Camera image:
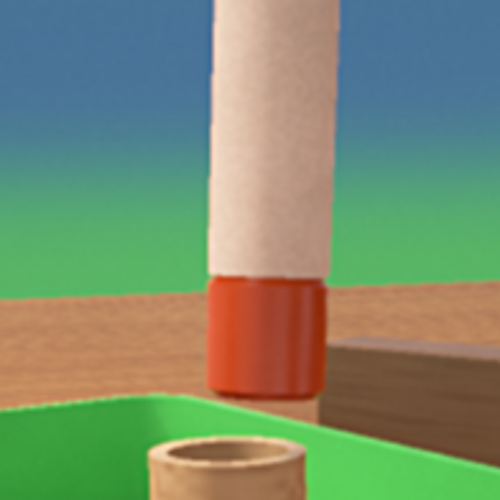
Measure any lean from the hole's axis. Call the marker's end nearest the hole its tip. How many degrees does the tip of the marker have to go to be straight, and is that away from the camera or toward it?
3°, away from the camera
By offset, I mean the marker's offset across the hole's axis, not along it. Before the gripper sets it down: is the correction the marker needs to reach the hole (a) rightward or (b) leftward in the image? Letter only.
b
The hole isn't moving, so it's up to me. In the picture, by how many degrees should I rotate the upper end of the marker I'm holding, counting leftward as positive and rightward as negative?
3°
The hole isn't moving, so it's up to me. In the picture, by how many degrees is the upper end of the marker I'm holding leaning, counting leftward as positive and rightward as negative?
-3°
